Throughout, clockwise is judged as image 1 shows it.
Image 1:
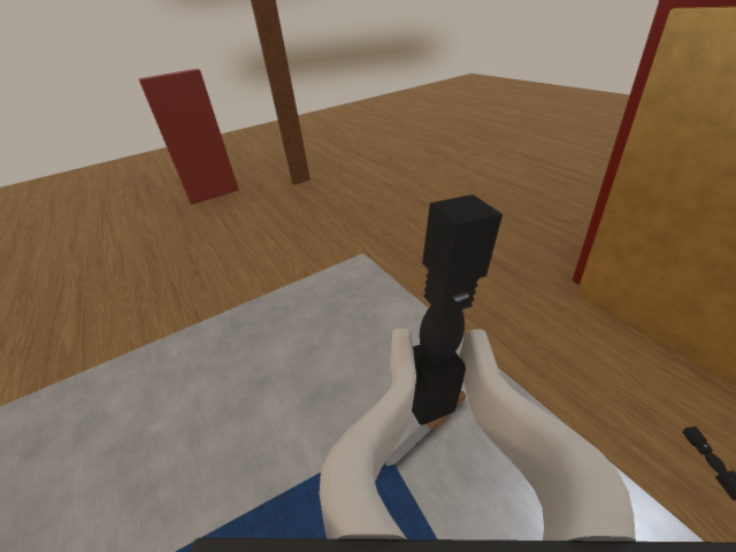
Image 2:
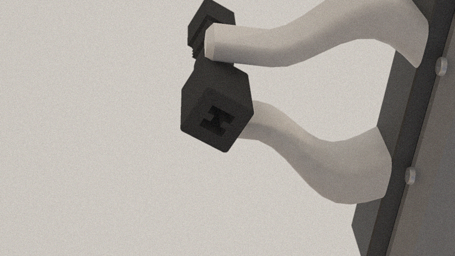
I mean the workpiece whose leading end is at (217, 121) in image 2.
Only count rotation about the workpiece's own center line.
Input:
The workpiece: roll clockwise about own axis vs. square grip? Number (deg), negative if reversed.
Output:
-24
